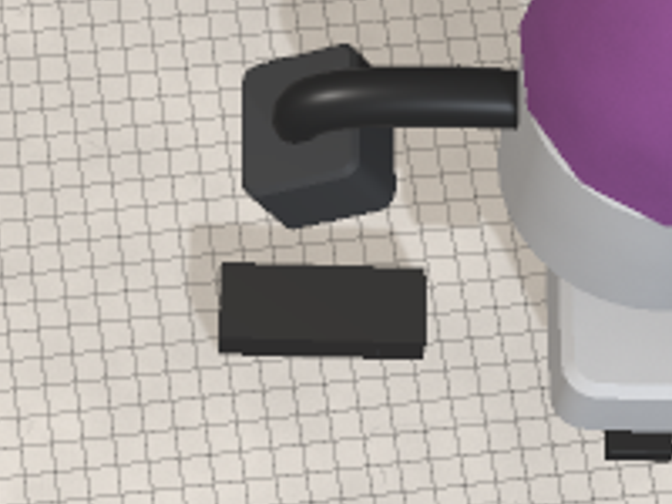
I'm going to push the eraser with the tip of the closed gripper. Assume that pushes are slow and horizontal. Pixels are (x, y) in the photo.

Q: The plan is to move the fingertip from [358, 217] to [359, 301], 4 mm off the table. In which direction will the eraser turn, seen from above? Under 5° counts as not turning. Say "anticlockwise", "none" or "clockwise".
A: clockwise
